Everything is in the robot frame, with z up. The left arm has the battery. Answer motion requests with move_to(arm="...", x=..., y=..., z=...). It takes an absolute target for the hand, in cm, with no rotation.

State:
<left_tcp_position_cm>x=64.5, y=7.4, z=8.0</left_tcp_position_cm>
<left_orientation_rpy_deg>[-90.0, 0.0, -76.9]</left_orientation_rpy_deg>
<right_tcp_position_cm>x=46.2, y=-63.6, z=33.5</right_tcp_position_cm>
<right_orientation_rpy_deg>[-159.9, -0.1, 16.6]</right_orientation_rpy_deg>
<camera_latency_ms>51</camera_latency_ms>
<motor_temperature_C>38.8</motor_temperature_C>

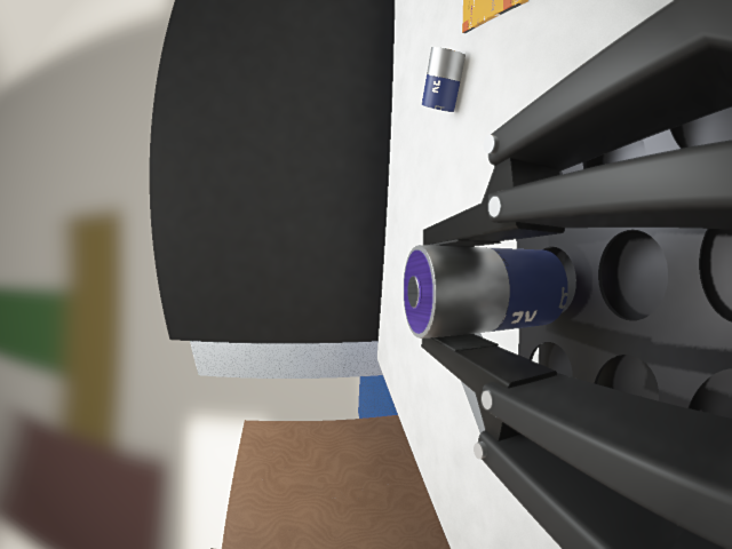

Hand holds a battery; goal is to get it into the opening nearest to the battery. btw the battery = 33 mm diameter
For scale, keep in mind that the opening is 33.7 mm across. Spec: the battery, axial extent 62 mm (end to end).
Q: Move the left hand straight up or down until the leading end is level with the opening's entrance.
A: move_to(arm="left", x=64.5, y=7.4, z=6.7)
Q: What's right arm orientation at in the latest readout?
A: [-159.9, -0.1, 16.6]
